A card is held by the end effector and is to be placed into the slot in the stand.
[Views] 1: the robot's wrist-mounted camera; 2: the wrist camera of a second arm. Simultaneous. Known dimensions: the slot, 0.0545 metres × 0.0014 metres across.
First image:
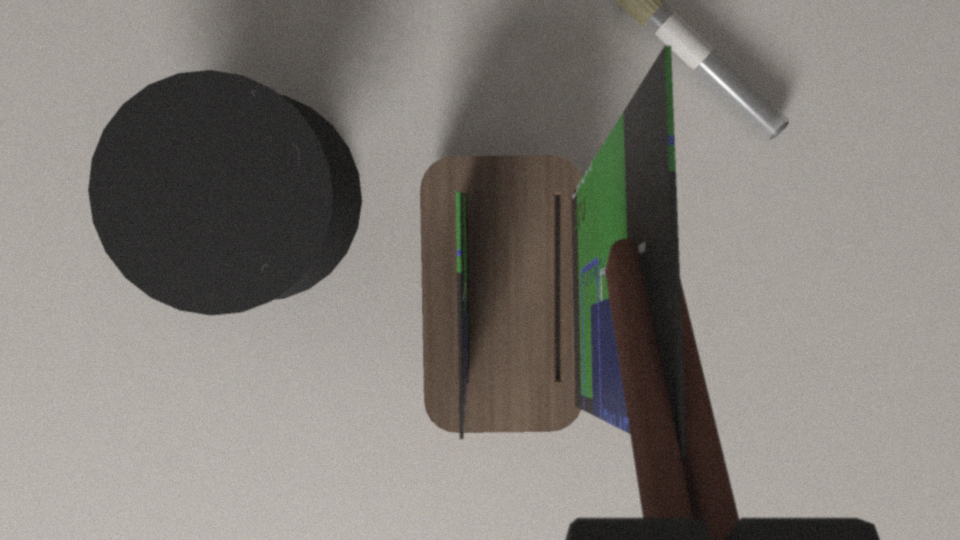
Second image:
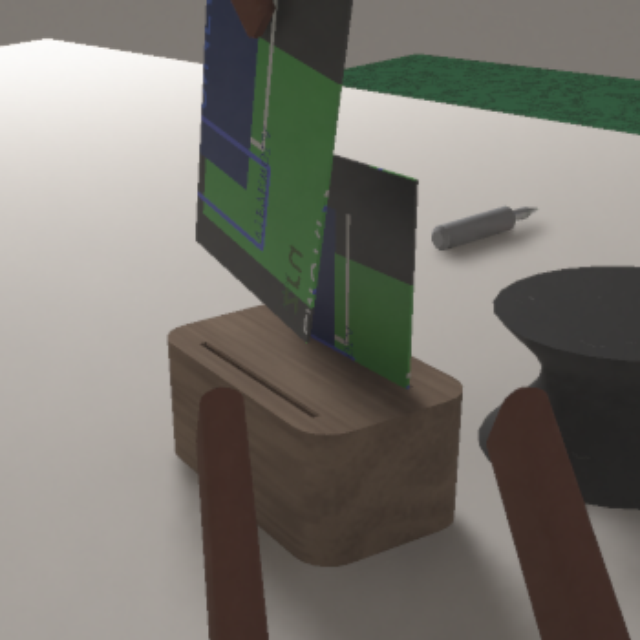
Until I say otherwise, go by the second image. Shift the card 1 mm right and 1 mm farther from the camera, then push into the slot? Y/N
No. Tilt the card's tail end 6° left and 11° farther from the camera, pivoting on its tip. Then make that move, and slide it straight in.
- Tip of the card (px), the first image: [574, 298]
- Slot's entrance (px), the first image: [558, 288]
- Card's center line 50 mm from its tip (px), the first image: [616, 276]
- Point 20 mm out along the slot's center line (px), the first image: [567, 297]
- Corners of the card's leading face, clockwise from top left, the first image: [571, 200], [574, 200], [578, 400], [575, 400]
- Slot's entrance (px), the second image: [255, 376]
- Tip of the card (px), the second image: [248, 288]
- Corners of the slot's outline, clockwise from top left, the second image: [203, 345], [207, 343], [315, 413], [310, 415]
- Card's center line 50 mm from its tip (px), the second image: [264, 91]
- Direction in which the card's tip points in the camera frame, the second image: [0.01, 0.78, 0.63]
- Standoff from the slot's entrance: 24 mm
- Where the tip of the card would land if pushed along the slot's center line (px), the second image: [251, 378]
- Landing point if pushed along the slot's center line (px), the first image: [562, 287]
